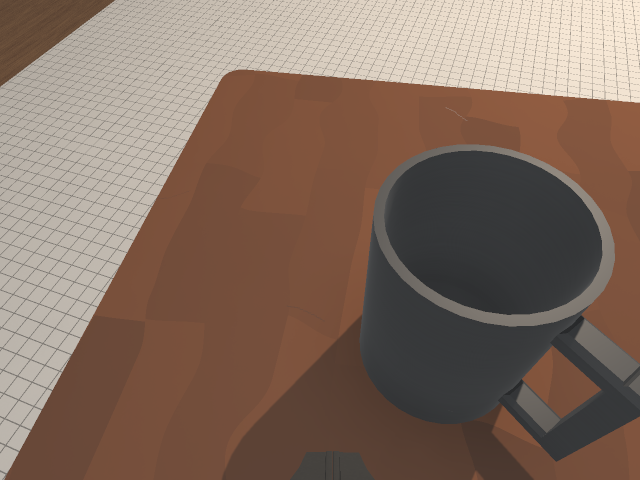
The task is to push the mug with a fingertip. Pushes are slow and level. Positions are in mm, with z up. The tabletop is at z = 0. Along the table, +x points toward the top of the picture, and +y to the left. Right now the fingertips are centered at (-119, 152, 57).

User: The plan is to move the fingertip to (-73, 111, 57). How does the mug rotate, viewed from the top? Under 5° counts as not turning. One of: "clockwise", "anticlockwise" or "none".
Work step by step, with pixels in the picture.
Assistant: The push goes from (332, 472) to (446, 330).
In the picture, it goes mostly up.
The center of mass is at (465, 314). Projected to the push's height, it's at (475, 293).
The push's line passes through the center of mass.
Pushing up, through the center of mass, slides it with almost no turn.
Answer: none
